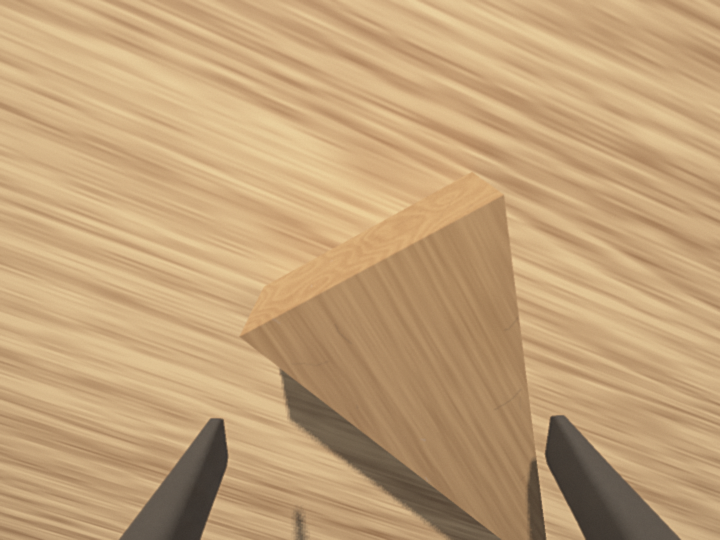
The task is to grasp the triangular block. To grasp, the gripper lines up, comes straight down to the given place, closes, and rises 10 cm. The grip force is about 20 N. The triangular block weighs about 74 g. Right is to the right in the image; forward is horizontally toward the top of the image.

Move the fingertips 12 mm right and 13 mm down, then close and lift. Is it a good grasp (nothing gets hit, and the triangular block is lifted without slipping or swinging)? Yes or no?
No

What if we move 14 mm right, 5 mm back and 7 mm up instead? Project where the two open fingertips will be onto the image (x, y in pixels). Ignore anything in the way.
(285, 480) and (621, 477)

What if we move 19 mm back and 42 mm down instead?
(266, 398) and (490, 396)

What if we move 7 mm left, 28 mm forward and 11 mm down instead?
(194, 299) and (512, 296)

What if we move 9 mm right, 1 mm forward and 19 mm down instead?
(278, 384) and (553, 381)

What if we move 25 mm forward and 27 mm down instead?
(246, 286) and (523, 283)

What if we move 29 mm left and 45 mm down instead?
(168, 340) and (398, 338)
